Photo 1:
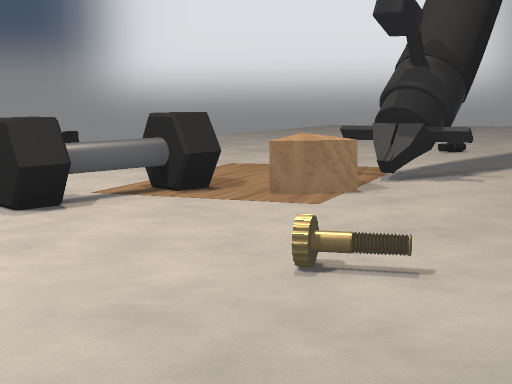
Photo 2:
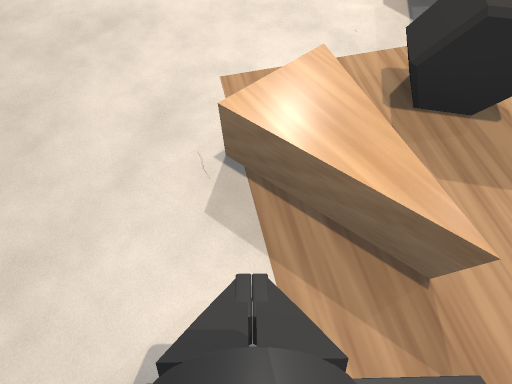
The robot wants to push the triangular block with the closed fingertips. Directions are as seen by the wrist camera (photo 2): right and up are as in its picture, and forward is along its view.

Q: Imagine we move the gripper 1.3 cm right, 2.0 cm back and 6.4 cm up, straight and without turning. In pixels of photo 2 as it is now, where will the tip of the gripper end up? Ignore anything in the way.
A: [288, 129]

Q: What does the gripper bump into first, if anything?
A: Nothing

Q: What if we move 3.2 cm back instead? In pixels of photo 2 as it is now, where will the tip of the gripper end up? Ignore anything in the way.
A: [250, 322]

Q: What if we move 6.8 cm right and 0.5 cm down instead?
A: [408, 297]
